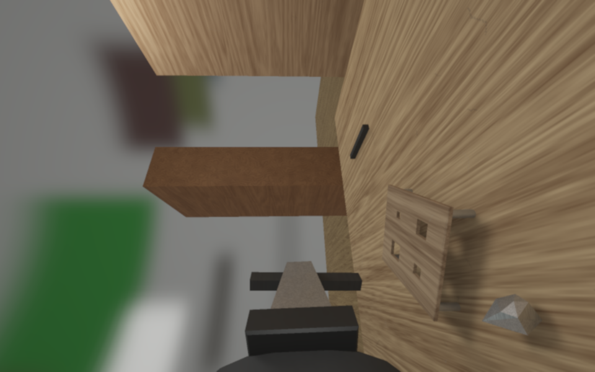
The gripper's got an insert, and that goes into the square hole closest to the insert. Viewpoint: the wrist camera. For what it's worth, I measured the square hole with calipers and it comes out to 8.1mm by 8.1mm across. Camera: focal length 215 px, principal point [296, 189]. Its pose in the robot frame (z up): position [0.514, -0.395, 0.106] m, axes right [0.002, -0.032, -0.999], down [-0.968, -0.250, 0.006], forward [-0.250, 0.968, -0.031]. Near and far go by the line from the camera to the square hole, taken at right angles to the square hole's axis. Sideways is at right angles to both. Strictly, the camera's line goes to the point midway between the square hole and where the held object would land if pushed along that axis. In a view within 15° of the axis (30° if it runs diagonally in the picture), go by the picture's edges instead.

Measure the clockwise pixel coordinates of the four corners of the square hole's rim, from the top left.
[413, 262], [420, 269], [419, 280], [412, 273]
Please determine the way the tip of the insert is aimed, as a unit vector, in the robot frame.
[-0.04, 0.02, -1.00]
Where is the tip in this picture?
[359, 281]
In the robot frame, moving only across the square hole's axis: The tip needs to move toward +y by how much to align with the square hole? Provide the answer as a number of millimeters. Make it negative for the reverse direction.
7
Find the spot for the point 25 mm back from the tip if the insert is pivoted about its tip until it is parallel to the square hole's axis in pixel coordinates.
[321, 282]
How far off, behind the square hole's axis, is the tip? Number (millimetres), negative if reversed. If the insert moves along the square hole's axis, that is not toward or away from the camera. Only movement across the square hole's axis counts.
-5
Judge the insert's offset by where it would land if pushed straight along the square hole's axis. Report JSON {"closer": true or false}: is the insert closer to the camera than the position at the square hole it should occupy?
{"closer": true}
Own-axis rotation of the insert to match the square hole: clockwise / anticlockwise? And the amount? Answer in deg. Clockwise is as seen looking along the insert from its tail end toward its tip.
Can't tell exactly from this view: somewhere between 5° clockwise and 31° anticlockwise. I'd look again from closer, or from another side.
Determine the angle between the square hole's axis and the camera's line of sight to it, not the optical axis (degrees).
61
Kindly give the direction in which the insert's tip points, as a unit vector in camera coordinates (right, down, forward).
[1.00, 0.03, 0.06]
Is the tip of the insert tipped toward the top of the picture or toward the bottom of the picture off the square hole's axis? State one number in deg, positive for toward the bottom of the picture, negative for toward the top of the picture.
1
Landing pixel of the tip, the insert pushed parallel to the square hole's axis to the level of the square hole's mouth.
[422, 280]
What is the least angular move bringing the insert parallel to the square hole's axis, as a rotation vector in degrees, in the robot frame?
[-1, -2, 0]
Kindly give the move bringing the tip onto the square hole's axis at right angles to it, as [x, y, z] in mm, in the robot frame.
[1.5, 7.4, 0.0]
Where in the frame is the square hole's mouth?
[416, 271]
